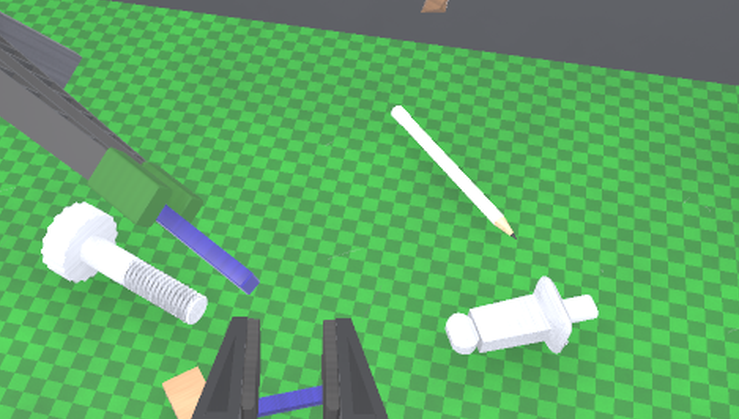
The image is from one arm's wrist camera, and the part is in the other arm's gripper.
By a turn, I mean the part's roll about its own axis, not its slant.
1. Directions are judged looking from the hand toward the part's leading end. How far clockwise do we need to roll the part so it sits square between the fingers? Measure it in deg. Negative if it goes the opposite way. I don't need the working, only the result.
+15
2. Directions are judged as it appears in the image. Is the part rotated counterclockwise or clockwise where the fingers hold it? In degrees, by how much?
Clockwise, 15°
